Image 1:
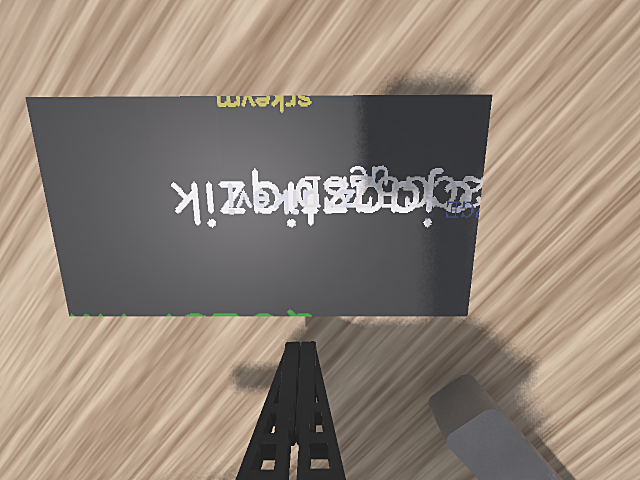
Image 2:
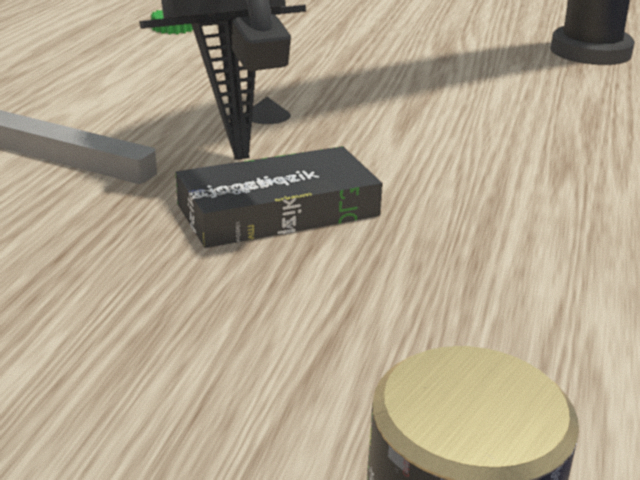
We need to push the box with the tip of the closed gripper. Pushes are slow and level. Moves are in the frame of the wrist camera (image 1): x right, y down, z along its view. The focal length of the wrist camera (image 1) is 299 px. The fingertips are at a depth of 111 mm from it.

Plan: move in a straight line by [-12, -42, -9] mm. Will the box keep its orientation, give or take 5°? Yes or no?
Yes

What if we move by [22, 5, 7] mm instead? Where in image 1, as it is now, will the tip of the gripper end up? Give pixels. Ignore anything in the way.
[359, 353]
